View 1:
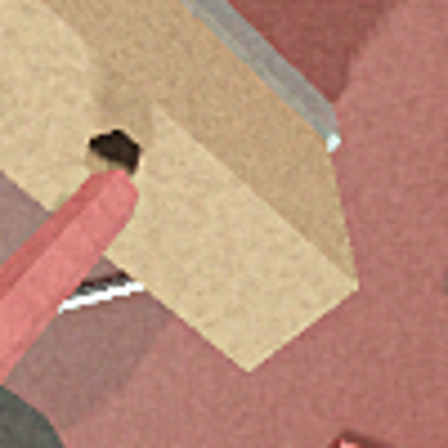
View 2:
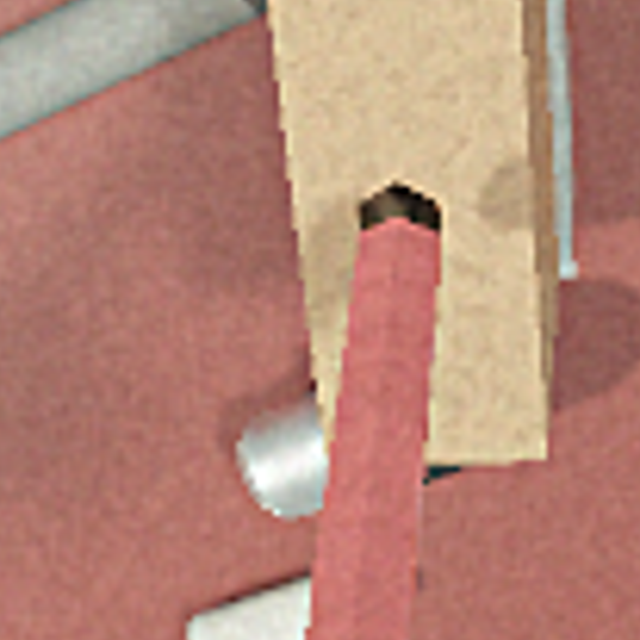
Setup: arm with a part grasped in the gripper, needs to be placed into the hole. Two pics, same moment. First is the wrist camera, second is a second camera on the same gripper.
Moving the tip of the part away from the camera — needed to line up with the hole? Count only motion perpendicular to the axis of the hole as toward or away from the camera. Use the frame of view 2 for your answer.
yes

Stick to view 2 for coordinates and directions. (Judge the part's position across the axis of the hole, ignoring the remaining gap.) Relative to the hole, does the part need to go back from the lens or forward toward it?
Back from the lens, 1.3 mm.

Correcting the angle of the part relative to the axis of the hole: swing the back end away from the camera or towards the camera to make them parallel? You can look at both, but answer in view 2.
towards

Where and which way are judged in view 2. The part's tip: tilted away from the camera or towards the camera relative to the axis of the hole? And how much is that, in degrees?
towards, 17.1°

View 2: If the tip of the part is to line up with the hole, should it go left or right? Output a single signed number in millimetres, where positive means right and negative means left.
-0.6

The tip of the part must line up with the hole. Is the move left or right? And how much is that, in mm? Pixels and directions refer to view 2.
left, 0.6 mm

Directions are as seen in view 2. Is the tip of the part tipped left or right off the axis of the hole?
left

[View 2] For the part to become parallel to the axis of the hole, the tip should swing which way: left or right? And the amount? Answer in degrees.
right, 5.9°
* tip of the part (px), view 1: [111, 196]
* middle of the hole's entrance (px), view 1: [112, 157]
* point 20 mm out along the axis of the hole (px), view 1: [108, 239]
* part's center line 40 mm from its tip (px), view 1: [8, 314]
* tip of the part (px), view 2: [400, 251]
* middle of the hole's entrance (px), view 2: [400, 224]
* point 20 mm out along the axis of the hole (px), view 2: [370, 333]
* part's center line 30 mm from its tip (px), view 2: [368, 550]
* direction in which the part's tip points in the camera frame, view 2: [-0.04, -0.70, 0.72]
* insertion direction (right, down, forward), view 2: [-0.03, -0.44, 0.90]
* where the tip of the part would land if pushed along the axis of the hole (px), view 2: [410, 213]
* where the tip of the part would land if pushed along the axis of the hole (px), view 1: [113, 167]
